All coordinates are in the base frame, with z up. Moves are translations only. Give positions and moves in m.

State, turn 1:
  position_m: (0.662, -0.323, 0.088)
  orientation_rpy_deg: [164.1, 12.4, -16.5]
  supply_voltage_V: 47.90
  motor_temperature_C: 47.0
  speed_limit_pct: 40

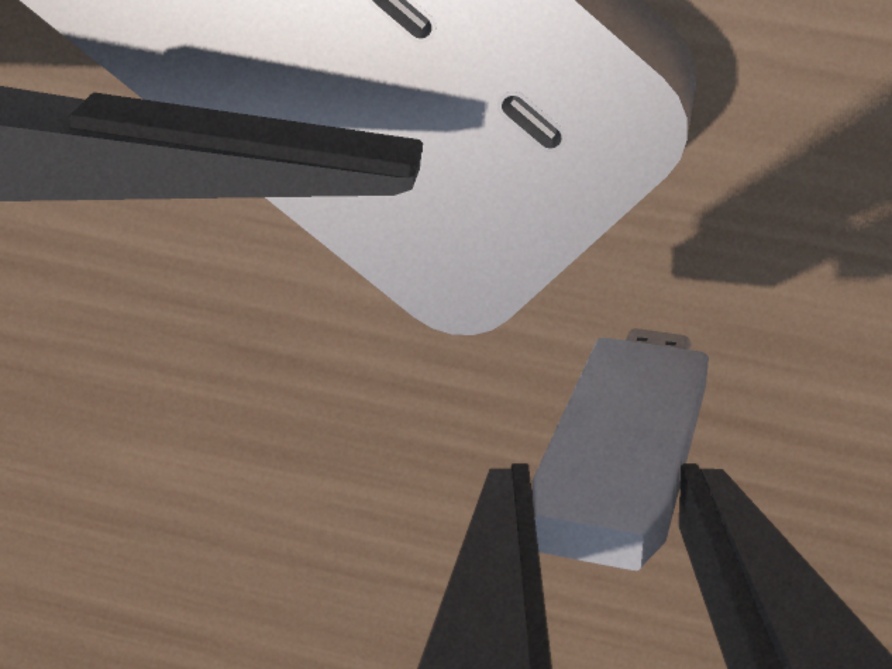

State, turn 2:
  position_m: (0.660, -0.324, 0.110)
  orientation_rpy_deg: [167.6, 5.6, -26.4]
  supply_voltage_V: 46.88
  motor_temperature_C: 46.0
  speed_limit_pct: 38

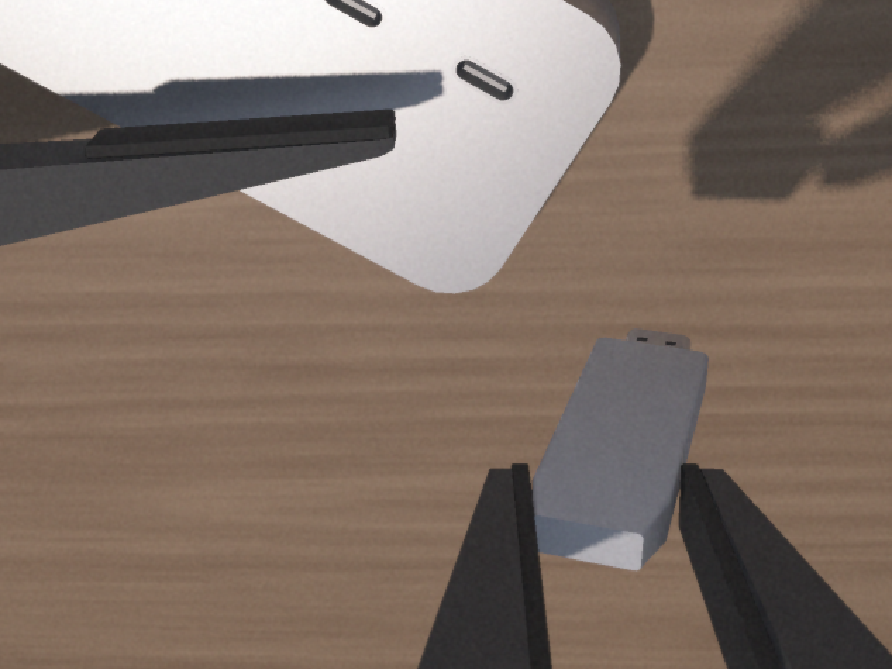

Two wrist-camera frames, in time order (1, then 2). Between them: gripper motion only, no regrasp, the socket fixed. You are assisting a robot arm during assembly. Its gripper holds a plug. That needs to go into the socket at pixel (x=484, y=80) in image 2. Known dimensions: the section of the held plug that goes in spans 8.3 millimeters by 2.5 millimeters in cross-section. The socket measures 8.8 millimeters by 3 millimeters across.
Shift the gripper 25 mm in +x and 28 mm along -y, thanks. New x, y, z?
(0.685, -0.352, 0.110)
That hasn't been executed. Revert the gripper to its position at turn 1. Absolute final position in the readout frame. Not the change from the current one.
(0.662, -0.323, 0.088)
